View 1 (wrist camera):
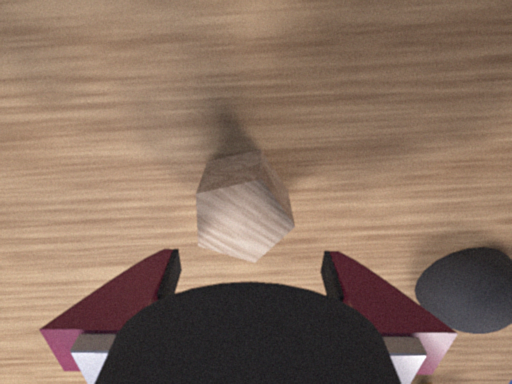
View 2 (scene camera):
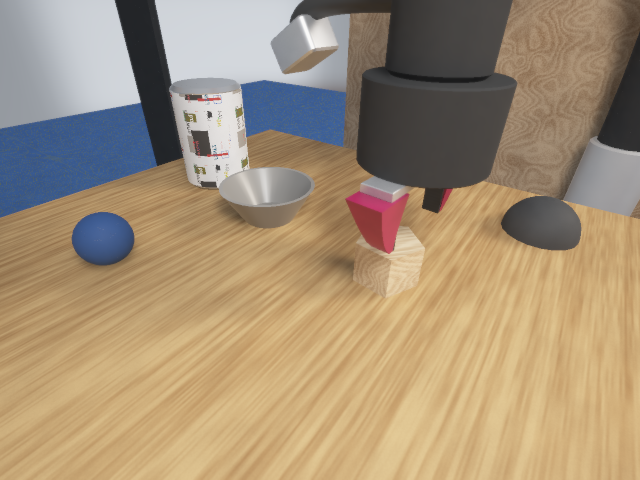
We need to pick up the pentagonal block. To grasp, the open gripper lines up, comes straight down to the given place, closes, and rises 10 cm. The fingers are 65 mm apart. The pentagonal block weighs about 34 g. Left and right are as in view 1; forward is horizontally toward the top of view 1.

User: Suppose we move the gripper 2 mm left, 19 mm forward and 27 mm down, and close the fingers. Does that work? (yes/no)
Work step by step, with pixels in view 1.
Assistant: Open fingertips: (182, 194) and (310, 196)
Their height above the table: 21 mm
Way in: clear.
The fingers overlap it by 14 mm from their tips.
Width at the pads: 45 mm
Once gripped, the pads press on it about 20° from head-on.
Weight: about 34 g
Center of mass: (242, 204), 7 mm horizontally from the middle of where it's gripped
The pads can hold that.
Answer: yes
